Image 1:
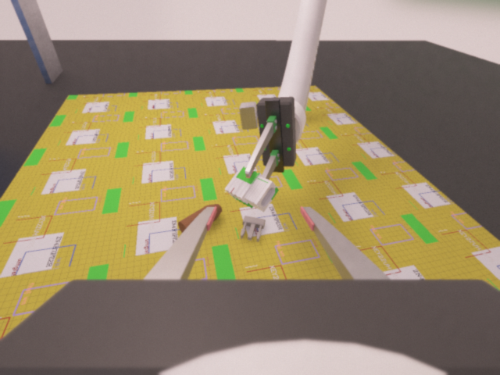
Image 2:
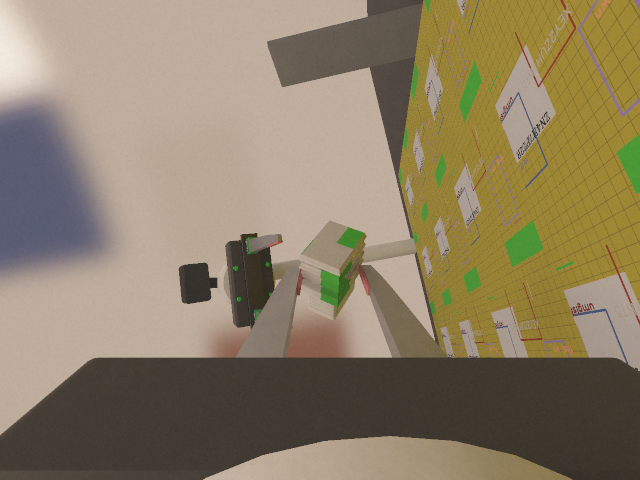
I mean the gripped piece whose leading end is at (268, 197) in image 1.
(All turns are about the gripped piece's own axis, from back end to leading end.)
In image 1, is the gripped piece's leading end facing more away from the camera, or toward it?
Toward
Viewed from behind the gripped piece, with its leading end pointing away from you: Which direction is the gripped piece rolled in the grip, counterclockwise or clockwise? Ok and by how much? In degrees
Clockwise, 29 degrees
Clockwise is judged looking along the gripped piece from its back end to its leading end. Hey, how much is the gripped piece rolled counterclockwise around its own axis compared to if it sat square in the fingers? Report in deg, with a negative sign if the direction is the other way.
-29
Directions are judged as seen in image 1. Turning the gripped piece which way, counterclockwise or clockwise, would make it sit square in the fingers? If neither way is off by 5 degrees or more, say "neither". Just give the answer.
Clockwise
